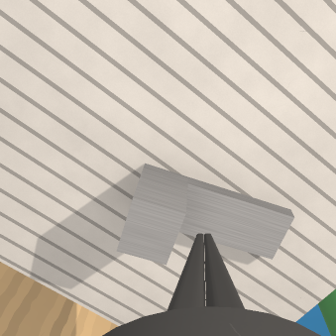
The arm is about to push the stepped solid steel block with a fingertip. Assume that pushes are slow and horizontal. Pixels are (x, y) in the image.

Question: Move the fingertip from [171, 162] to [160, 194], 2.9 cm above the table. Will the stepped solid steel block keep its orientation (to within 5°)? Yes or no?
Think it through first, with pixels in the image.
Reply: In the image, it goes mostly down.
The center of mass is at [183, 214].
The push's line passes left of the center of mass.
Pushing down, left of the center of mass, turns it counterclockwise.
Answer: No
